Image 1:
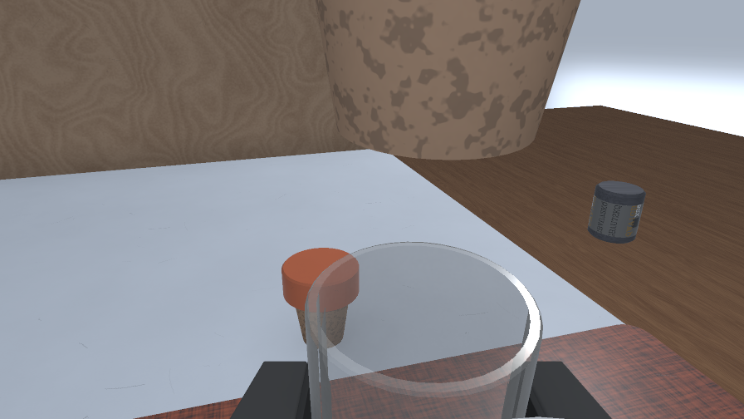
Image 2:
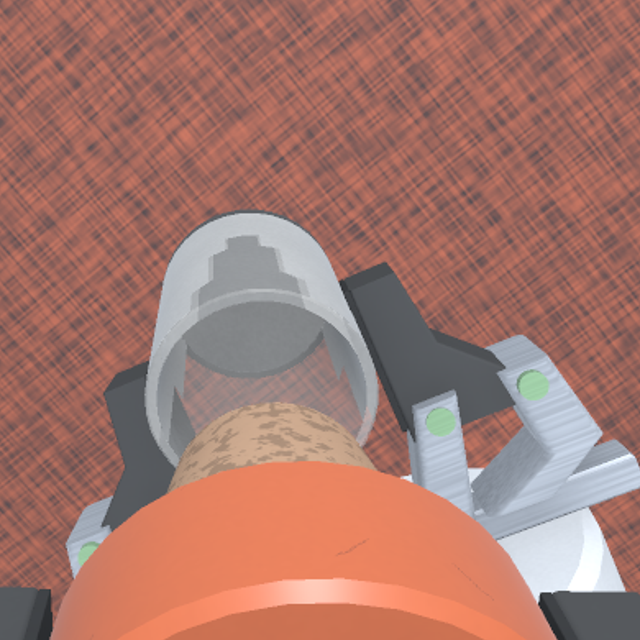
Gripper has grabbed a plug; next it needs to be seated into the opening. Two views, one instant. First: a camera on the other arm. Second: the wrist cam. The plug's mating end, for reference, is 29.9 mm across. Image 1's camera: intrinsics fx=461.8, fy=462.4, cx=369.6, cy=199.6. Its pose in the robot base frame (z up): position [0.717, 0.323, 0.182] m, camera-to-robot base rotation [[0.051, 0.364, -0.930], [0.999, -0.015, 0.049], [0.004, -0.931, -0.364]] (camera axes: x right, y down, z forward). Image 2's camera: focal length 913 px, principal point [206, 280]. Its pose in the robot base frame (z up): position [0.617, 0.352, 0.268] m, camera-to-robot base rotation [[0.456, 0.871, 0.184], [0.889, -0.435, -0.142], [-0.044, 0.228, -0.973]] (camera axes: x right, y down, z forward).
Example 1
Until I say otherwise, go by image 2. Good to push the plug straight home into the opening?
Yes. It's lined up and straight, so slide it straight in.

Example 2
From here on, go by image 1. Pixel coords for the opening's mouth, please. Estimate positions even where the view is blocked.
[421, 300]

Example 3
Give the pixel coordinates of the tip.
[433, 125]

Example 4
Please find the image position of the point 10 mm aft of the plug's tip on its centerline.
[440, 37]

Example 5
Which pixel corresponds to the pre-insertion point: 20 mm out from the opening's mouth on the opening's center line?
[430, 172]

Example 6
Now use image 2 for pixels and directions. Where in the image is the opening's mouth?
[261, 400]

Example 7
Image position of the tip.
[272, 494]

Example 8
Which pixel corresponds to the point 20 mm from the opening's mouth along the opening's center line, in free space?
[269, 469]

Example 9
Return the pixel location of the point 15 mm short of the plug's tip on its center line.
[282, 571]

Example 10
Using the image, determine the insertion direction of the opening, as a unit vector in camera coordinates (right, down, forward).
[0.01, -0.30, 0.96]

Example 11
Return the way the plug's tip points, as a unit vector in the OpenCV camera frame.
[0.01, -0.30, 0.96]

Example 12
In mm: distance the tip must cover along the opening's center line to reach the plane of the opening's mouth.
26.0 mm

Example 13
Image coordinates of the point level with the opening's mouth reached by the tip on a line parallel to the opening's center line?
[261, 399]

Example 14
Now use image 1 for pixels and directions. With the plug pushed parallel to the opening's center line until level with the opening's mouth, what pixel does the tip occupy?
[421, 299]

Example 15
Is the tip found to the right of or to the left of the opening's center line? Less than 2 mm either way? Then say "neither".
neither
